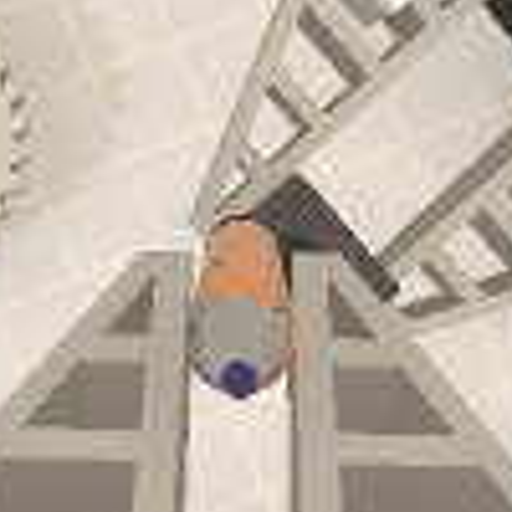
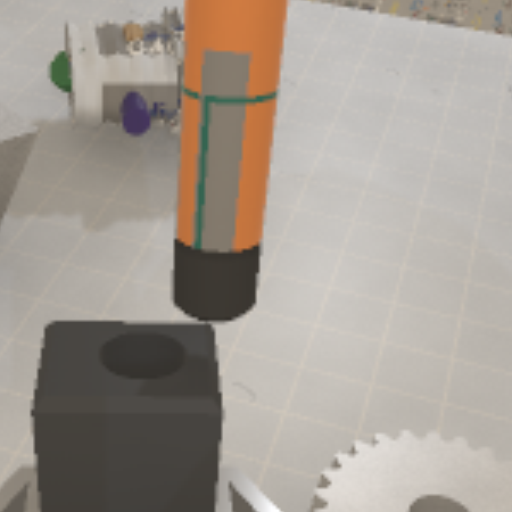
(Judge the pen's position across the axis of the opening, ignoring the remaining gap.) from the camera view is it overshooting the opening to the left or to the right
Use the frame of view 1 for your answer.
to the left

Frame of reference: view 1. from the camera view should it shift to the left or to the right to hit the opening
to the right

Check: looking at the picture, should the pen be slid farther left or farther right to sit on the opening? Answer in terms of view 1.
Farther right

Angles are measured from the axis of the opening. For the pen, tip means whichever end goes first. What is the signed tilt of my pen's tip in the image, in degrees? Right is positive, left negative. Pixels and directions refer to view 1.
2°

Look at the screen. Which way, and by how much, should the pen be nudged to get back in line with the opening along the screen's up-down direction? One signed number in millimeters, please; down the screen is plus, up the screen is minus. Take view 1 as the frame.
+3.9 mm

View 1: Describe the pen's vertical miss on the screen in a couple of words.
Too far up
